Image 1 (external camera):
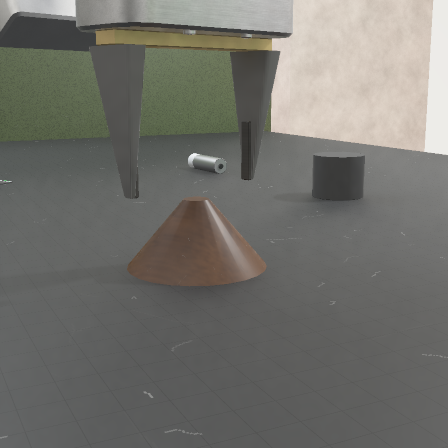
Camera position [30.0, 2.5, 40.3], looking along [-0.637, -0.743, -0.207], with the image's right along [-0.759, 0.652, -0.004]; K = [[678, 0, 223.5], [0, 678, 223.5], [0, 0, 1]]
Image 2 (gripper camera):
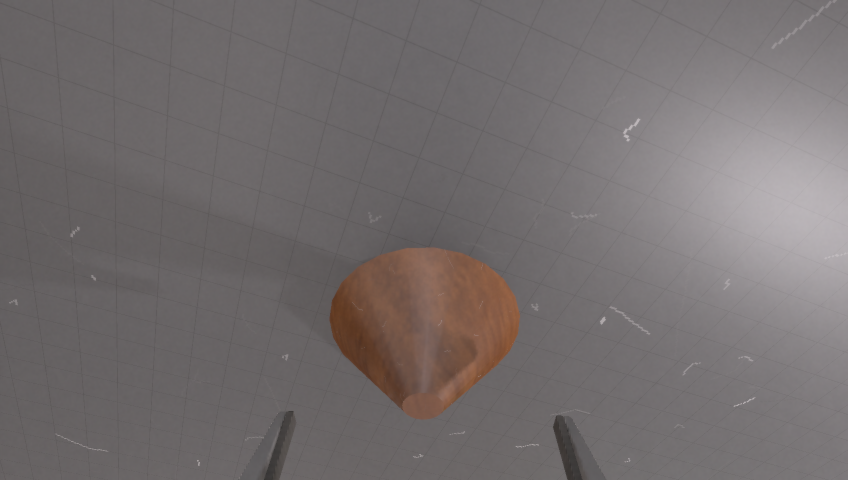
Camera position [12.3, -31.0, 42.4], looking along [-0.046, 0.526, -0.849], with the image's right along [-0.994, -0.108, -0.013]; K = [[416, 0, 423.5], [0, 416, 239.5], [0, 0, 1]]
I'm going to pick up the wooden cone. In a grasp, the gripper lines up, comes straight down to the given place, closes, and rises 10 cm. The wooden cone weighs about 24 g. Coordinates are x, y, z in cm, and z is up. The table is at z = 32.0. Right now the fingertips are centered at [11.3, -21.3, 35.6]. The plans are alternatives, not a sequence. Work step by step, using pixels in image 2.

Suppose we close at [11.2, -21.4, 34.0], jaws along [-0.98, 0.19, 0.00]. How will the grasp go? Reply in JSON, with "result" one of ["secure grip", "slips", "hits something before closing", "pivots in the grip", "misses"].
Open fingertips: [313, 343] and [534, 392]
Their height above the table: 2.0 cm
Way in: clear.
The fingers overlap it by 1.1 cm from their tips.
They meet a corner or a slope.
That's too steep for friction to hold.
Answer: {"result": "slips"}

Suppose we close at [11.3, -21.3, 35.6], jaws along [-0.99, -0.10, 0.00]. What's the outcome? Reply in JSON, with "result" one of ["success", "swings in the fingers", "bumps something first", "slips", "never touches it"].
Open fingertips: [295, 416] and [553, 420]
Their height above the table: 3.6 cm
Way in: clear.
Between the pads: nothing. They close 0.5 cm short of it.
Answer: {"result": "never touches it"}
